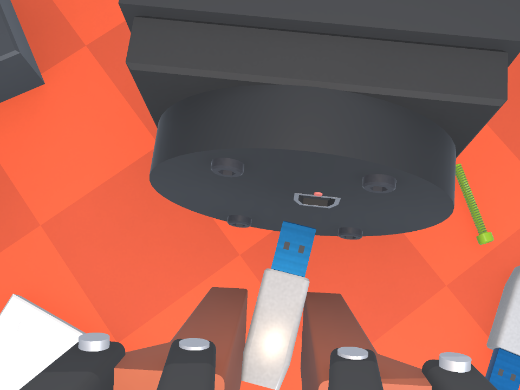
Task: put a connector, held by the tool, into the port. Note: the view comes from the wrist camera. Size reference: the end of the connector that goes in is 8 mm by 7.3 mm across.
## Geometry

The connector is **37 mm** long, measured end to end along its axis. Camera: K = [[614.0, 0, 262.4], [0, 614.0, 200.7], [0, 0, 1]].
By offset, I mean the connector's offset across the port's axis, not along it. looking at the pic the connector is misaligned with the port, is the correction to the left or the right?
to the right

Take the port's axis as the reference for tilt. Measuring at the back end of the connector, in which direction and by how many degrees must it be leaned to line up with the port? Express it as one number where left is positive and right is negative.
-7.8°

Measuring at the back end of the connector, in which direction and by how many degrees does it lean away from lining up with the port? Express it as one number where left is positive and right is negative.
+7.8°
